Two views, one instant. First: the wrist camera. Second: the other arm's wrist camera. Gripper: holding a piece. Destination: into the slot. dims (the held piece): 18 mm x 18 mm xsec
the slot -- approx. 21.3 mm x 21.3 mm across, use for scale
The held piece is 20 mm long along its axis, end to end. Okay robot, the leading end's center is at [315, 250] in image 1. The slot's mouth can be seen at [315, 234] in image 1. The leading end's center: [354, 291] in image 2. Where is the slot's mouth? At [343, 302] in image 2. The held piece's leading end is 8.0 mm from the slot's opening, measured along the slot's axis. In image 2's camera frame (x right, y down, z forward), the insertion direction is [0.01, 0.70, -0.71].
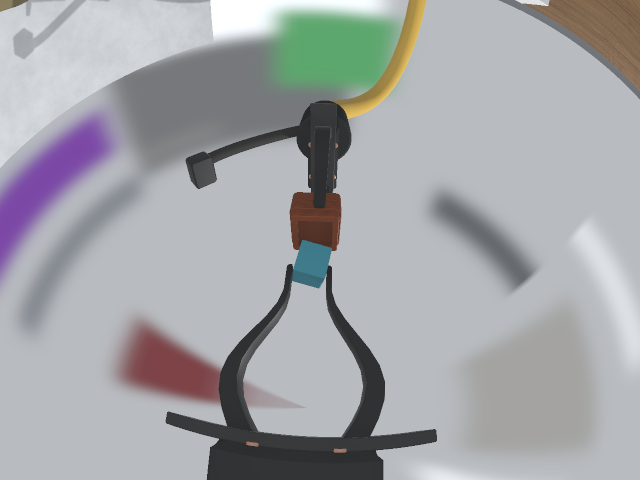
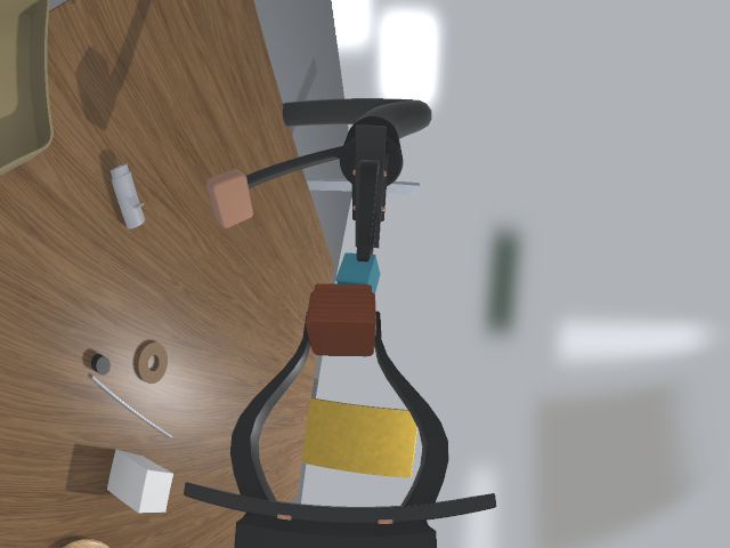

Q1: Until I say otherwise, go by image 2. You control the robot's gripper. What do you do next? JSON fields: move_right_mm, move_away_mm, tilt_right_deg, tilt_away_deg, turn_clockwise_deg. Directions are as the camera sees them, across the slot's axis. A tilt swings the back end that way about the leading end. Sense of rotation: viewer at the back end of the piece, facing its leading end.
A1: {"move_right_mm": -5.6, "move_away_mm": -0.2, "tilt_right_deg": -13, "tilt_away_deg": 12, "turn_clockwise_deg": -11}
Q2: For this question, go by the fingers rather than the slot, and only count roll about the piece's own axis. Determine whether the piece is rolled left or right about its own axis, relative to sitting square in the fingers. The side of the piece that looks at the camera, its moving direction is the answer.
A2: Left
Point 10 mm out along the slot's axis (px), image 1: [314, 246]
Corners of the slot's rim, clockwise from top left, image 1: [297, 220], [333, 222], [331, 247], [298, 246]
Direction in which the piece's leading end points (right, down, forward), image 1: [0.22, -0.82, 0.53]
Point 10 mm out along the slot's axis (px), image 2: [344, 288]
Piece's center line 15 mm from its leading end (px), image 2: [361, 269]
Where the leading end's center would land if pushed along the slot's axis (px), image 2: [354, 302]
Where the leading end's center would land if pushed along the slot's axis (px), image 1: [315, 241]
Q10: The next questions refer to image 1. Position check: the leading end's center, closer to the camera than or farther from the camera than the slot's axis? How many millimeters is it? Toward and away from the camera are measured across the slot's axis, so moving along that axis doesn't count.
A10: 5.5 mm farther
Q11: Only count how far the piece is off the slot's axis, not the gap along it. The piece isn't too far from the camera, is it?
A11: Yes, it is.
